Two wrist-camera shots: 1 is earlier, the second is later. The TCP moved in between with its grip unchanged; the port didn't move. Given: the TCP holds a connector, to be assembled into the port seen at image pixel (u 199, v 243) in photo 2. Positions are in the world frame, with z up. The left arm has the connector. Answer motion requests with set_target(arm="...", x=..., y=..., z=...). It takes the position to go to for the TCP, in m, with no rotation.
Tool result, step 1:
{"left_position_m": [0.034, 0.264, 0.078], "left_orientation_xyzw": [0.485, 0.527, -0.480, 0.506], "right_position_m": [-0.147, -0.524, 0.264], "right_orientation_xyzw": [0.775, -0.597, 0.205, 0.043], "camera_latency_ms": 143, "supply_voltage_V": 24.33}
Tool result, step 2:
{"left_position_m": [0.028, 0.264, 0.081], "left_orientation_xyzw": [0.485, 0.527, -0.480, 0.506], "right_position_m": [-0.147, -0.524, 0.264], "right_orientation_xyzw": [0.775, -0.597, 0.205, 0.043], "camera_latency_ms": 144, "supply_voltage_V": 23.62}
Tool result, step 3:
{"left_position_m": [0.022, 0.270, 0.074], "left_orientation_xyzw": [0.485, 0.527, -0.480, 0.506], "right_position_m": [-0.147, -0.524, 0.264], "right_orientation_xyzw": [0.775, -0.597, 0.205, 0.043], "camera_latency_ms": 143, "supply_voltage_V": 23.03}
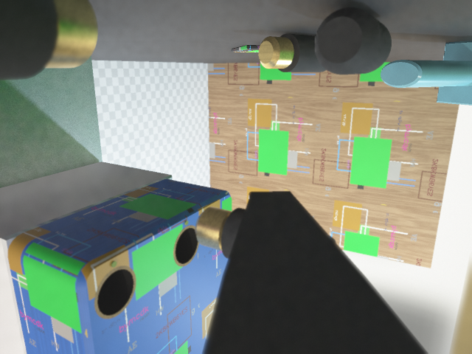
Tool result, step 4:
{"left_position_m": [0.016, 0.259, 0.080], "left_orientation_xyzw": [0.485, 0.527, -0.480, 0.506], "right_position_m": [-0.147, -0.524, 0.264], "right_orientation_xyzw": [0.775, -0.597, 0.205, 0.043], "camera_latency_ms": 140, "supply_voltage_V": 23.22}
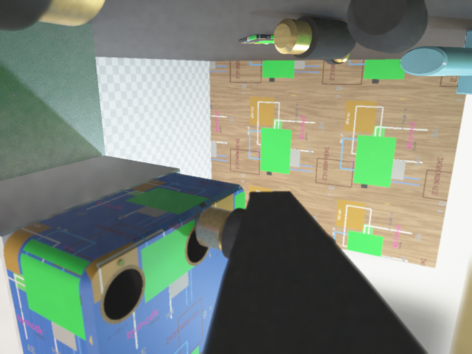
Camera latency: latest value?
140 ms

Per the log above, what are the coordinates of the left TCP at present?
[0.016, 0.259, 0.080]

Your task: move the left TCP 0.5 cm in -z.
set_target(arm="left", x=0.016, y=0.259, z=0.075)
